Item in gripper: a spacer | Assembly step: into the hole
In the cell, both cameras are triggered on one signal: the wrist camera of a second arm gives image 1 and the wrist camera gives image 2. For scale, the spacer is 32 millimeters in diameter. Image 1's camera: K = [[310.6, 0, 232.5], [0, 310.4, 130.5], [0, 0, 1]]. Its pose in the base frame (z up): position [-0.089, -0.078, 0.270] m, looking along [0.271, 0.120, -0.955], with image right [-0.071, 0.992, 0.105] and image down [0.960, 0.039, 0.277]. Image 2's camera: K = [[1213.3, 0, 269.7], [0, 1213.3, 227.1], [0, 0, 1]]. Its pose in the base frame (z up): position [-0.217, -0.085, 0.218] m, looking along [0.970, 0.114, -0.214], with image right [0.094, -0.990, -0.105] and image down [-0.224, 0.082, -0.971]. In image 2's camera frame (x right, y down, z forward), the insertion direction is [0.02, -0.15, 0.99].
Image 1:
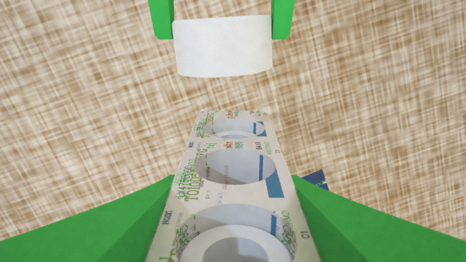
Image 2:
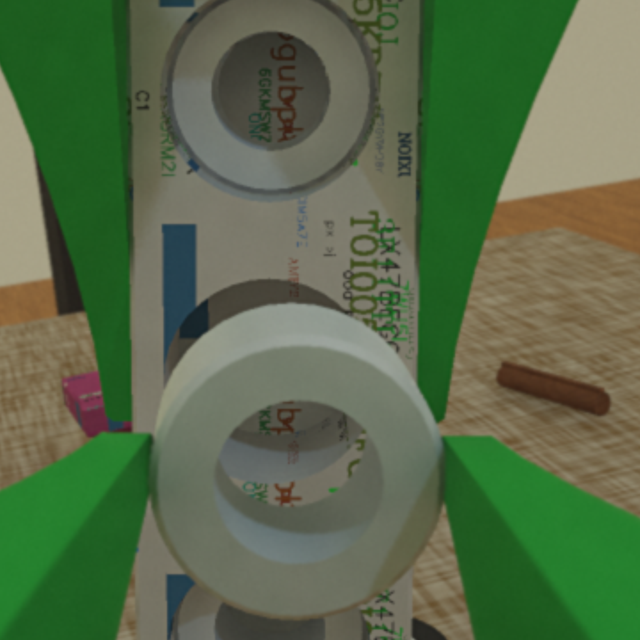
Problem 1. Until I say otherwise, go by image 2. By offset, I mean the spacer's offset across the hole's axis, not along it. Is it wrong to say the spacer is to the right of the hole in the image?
No

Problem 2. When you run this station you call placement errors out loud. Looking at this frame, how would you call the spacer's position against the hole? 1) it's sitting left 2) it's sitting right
2

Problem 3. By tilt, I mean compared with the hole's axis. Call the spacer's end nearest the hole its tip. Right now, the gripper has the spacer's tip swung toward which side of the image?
Left

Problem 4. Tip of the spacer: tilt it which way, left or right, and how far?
3° to the right

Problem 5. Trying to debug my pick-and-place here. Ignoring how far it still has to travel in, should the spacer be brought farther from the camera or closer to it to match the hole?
Farther

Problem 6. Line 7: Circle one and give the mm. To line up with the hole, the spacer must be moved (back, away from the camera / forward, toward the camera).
Back, away from the camera, 4.9 mm
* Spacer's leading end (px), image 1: (224, 68)
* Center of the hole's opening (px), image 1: (234, 164)
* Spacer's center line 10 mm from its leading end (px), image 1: (222, 38)
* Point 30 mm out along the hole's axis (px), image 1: (234, 90)
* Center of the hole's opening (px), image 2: (269, 382)
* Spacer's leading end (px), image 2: (290, 434)
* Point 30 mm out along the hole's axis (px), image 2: (263, 447)
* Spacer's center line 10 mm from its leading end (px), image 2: (295, 462)
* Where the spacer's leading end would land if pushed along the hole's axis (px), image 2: (292, 352)
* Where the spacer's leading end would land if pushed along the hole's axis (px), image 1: (225, 169)
